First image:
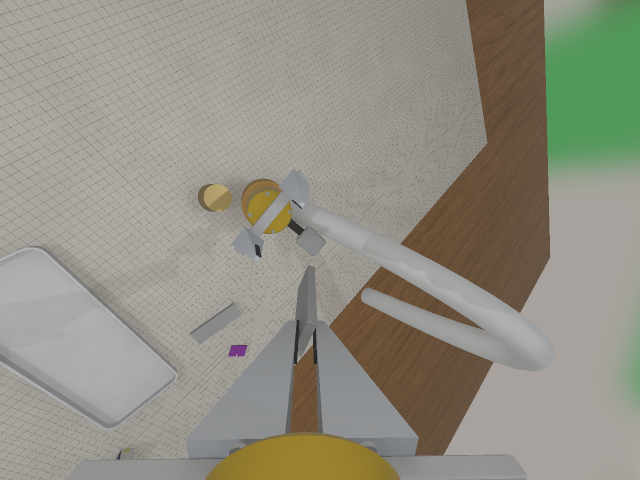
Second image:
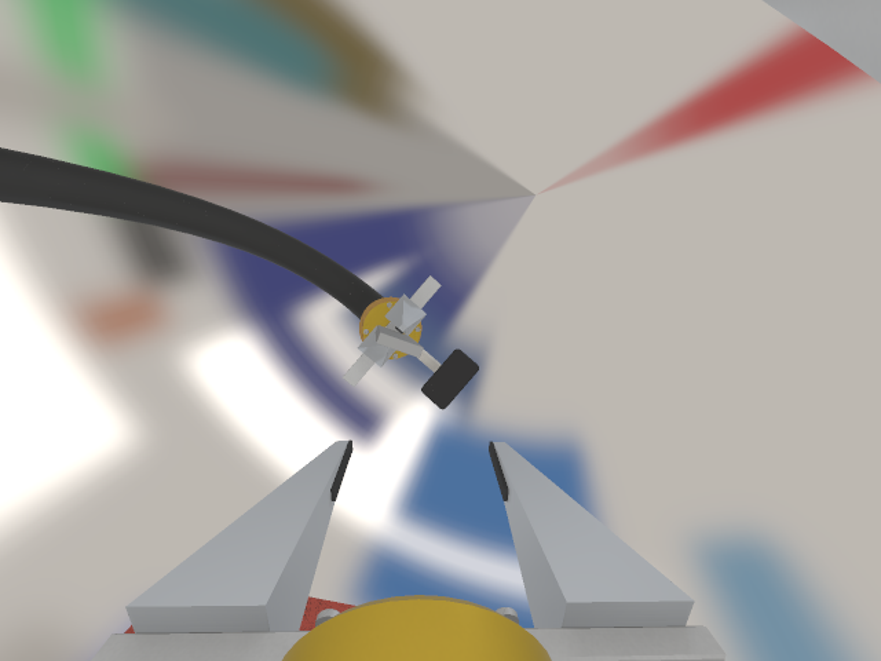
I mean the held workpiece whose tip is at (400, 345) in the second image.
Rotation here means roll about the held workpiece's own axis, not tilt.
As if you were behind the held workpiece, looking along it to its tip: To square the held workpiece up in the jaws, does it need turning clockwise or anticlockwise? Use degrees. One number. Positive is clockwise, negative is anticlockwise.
-21
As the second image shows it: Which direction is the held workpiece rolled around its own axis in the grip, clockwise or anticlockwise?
Anticlockwise
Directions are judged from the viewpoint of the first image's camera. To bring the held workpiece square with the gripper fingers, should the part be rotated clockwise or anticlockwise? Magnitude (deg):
Anticlockwise, 21°
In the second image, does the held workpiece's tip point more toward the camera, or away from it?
Toward
